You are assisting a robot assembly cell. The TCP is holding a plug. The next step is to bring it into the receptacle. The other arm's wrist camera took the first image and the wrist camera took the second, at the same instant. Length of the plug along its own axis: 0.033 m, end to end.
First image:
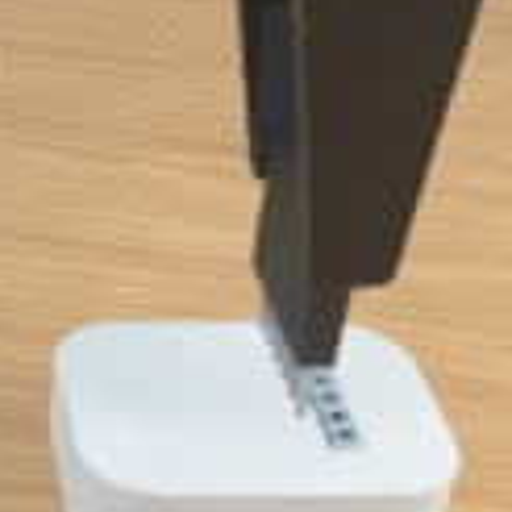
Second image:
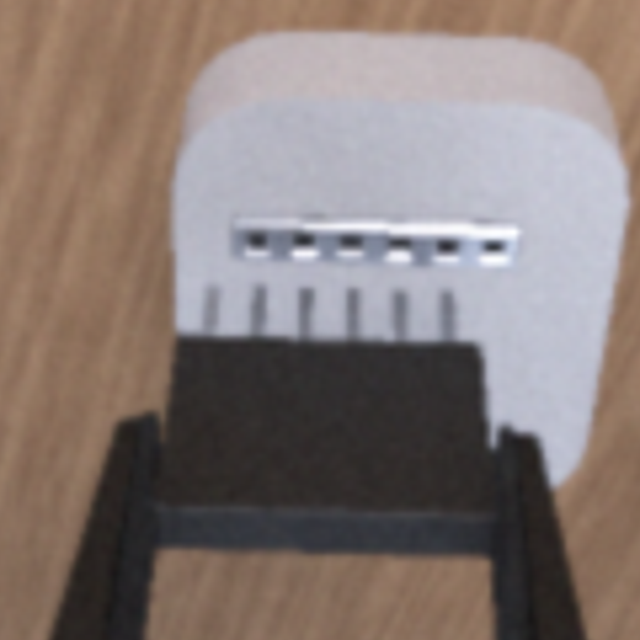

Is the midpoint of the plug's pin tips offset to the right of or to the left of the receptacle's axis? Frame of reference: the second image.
Left

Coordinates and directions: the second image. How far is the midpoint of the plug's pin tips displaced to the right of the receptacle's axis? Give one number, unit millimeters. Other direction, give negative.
-4.9

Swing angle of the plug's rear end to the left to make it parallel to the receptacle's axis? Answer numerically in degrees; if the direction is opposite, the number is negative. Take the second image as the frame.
0

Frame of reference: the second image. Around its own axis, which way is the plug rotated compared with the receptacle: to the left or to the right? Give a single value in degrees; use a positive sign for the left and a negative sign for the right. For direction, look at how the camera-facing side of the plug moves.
0

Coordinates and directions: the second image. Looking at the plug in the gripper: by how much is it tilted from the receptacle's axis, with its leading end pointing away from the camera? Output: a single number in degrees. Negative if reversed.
-1

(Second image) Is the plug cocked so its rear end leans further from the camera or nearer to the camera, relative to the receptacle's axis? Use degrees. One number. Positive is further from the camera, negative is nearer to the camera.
1

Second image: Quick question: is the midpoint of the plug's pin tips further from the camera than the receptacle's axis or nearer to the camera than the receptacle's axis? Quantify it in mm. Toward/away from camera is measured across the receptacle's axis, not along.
Further, 6.2 mm

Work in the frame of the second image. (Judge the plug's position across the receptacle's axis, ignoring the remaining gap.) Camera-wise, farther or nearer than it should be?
Farther
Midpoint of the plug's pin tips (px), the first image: [280, 370]
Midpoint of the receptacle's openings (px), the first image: [325, 387]
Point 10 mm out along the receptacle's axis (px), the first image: [339, 332]
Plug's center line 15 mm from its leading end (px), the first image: [296, 286]
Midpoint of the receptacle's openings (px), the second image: [375, 247]
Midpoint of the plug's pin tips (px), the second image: [330, 292]
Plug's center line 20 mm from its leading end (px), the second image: [326, 427]
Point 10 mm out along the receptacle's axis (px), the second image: [376, 308]
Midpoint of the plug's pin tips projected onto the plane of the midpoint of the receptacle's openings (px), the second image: [330, 291]
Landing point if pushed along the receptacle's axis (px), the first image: [280, 371]

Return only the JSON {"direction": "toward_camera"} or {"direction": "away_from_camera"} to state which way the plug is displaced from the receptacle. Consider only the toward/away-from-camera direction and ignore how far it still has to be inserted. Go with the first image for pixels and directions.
{"direction": "away_from_camera"}

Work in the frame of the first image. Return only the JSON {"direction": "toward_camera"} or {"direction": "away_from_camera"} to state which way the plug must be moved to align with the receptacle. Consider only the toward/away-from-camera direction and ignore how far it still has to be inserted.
{"direction": "toward_camera"}

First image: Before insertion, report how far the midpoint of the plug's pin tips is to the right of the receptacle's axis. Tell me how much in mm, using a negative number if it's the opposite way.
-7.7

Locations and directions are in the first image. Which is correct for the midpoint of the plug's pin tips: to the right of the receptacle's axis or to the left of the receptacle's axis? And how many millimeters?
Left, 7.7 mm
